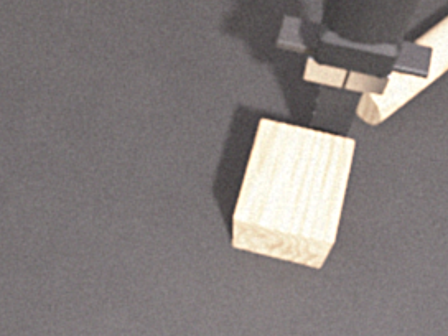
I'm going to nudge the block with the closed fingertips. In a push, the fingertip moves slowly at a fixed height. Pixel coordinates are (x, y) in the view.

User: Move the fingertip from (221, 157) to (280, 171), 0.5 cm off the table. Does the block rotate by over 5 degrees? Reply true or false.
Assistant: true
